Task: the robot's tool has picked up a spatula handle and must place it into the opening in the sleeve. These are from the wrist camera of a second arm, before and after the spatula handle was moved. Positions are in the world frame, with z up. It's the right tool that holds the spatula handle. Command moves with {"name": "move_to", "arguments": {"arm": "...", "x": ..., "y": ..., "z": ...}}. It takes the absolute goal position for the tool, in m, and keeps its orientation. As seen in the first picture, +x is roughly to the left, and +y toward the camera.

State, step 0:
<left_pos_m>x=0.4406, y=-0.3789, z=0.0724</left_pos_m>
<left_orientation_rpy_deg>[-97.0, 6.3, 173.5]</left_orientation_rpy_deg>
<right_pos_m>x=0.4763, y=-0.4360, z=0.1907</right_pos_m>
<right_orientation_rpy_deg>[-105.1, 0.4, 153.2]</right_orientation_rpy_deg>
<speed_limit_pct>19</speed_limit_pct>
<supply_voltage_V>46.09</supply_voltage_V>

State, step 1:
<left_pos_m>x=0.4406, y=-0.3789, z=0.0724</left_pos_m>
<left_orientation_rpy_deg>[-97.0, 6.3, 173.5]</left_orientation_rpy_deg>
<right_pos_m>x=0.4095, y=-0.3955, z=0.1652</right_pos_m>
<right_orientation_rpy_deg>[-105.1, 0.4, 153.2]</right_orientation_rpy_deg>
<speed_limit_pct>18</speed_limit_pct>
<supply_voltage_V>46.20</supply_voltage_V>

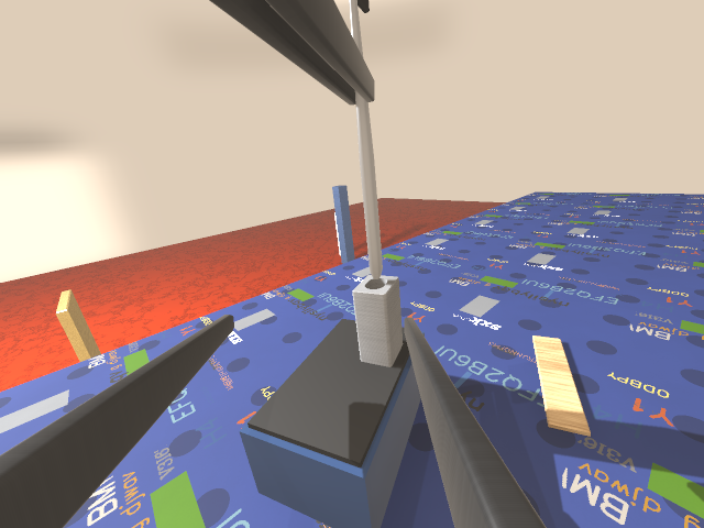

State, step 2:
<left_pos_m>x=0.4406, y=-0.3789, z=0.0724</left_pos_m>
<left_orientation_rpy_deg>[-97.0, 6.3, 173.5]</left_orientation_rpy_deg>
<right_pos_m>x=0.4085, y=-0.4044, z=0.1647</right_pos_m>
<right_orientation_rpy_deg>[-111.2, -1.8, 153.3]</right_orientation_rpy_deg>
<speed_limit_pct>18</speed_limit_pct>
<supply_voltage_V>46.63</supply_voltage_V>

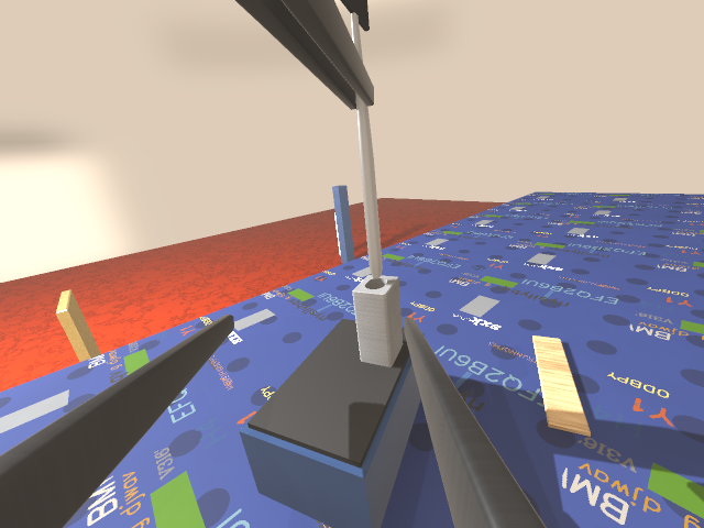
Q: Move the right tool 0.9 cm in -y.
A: {"name": "move_to", "arguments": {"arm": "right", "x": 0.4085, "y": -0.4134, "z": 0.1647}}
